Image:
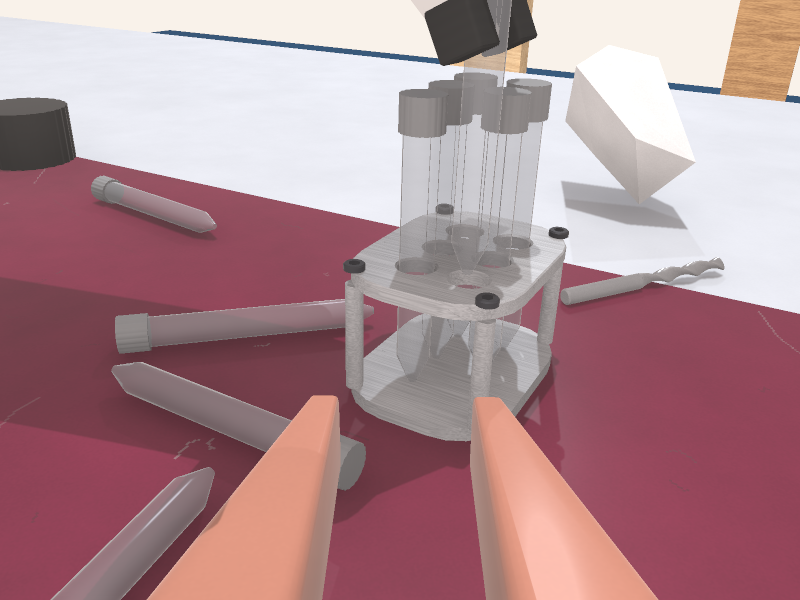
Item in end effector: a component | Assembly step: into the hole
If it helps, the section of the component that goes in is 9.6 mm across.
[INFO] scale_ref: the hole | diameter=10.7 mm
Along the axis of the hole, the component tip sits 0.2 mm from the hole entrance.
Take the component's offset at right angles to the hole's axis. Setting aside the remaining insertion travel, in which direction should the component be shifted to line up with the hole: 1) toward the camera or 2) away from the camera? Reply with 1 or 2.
1
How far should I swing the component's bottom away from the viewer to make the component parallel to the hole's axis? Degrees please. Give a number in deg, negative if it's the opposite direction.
0
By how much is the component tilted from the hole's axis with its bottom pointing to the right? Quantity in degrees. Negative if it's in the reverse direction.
-1
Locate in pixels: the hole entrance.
(469, 278)
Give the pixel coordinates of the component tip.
(467, 273)
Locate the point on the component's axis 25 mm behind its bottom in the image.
(474, 181)
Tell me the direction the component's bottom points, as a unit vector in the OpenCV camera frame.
[-0.04, 0.90, 0.44]
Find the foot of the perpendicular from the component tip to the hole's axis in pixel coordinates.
(469, 278)
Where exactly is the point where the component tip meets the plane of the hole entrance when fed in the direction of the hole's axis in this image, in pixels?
(467, 273)
